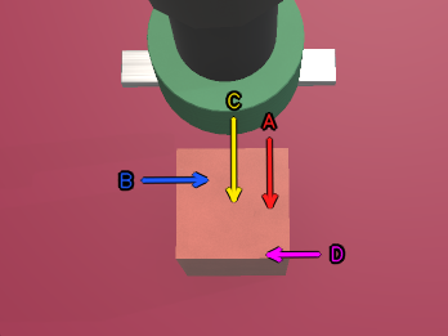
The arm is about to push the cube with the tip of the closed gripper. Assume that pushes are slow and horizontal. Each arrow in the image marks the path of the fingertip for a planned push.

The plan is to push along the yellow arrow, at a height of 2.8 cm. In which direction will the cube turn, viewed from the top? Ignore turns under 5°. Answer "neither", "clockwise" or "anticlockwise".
neither
